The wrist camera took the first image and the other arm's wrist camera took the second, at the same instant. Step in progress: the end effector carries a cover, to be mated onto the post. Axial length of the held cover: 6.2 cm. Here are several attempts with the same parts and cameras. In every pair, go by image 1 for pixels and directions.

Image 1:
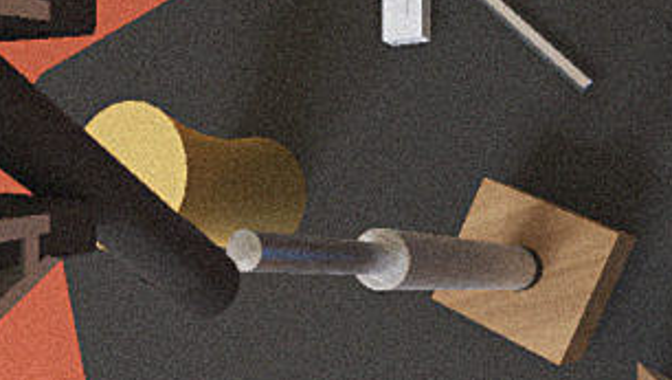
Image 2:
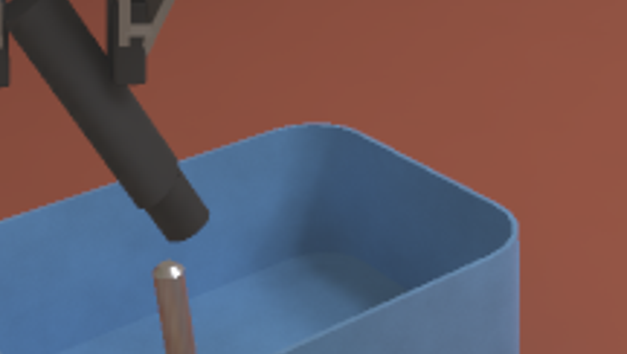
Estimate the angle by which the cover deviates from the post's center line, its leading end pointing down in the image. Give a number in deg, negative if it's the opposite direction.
23
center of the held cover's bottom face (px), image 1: [209, 286]
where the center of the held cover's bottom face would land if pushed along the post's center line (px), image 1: [238, 286]

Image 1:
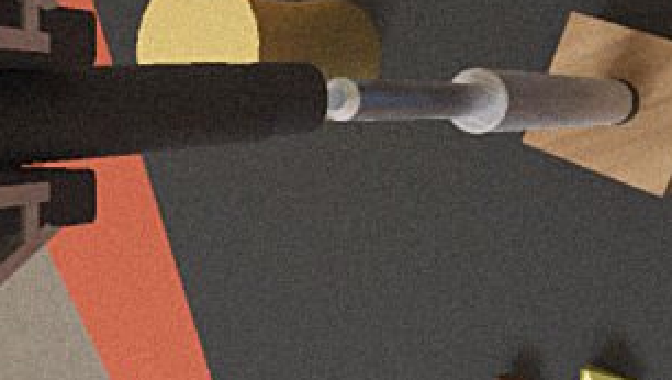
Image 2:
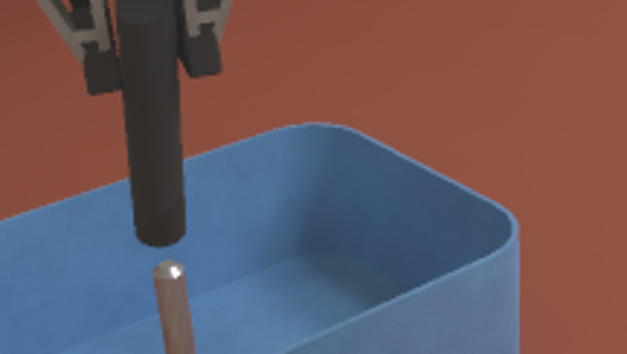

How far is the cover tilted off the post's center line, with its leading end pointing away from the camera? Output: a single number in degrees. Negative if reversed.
-17

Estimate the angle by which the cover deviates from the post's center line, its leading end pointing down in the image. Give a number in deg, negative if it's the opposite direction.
-3
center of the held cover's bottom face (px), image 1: [305, 97]
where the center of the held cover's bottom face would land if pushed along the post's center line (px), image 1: [334, 97]

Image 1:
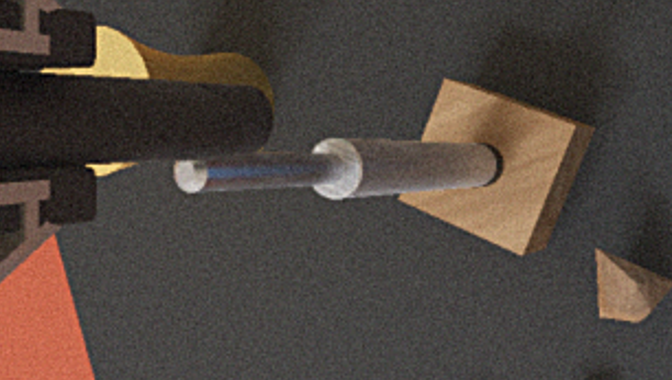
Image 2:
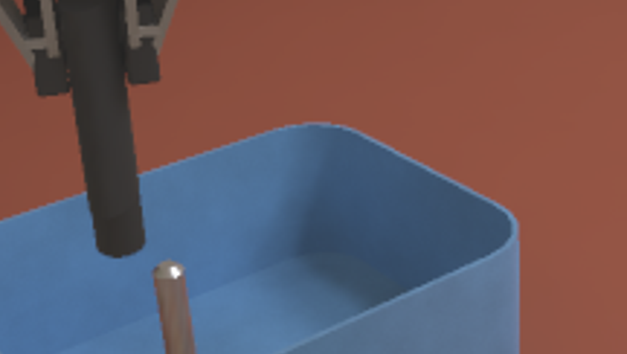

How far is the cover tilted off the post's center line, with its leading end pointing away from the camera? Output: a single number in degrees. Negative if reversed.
-5

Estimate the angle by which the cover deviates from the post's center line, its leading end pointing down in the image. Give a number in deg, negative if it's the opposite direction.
-1
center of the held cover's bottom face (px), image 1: [246, 119]
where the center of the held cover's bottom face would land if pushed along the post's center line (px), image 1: [248, 119]

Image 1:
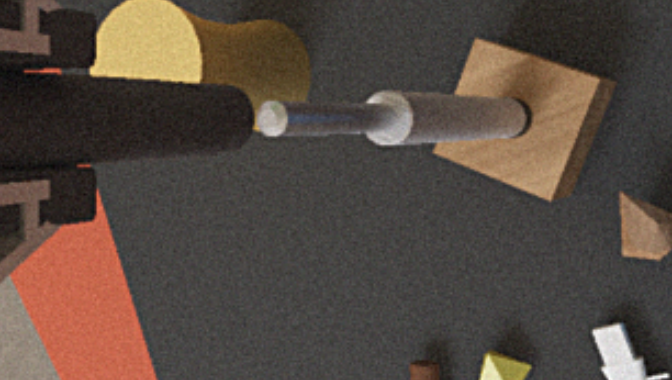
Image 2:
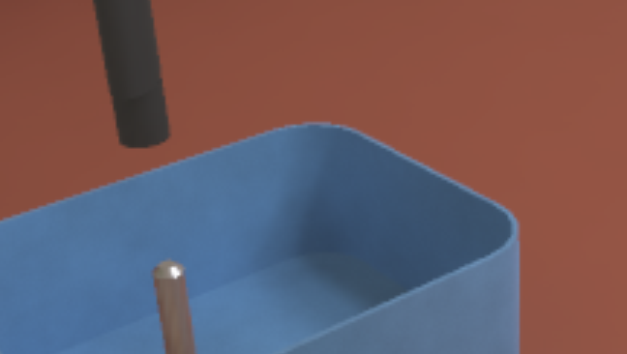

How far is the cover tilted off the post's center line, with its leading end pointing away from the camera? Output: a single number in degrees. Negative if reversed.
0

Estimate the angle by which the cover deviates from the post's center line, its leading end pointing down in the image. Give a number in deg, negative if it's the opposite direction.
0
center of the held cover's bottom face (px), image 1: [226, 118]
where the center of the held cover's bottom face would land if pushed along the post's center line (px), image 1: [306, 118]

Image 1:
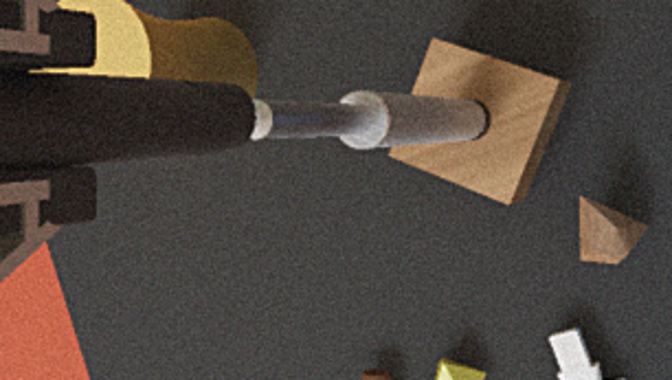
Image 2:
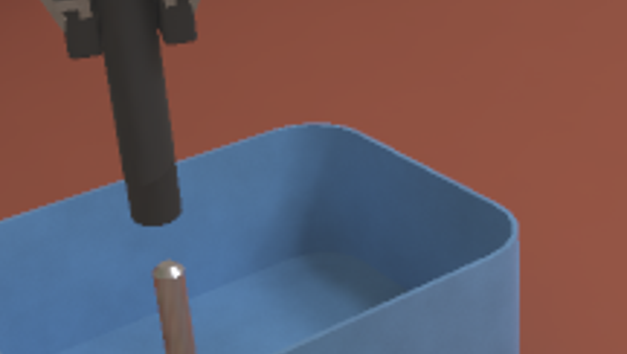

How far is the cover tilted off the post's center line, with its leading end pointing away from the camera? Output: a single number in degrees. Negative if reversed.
-5

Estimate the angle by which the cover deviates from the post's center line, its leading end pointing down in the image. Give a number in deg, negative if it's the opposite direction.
0
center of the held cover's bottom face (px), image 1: [228, 117]
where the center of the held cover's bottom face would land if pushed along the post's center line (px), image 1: [260, 117]

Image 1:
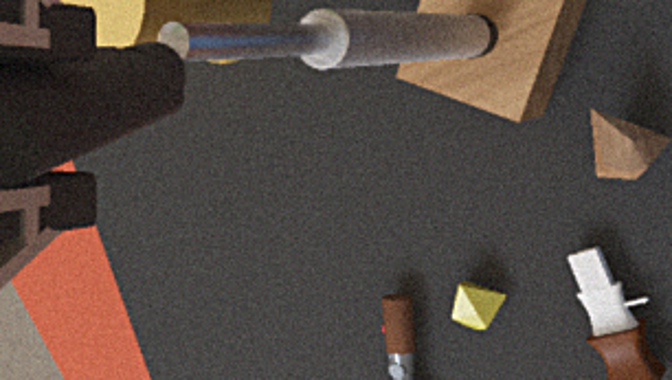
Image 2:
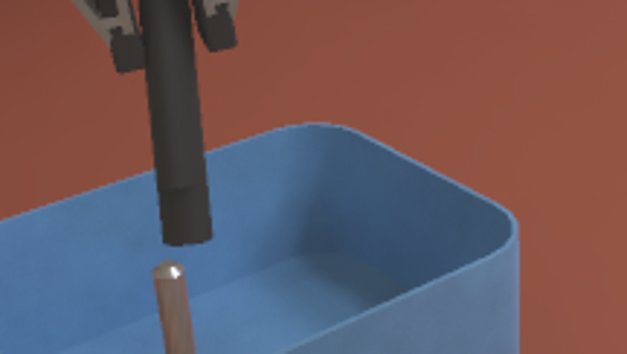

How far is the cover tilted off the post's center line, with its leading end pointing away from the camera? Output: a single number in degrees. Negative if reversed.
18

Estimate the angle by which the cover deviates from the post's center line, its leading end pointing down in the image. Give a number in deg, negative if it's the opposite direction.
-4
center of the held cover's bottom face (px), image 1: [155, 74]
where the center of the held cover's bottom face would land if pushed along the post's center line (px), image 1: [171, 73]
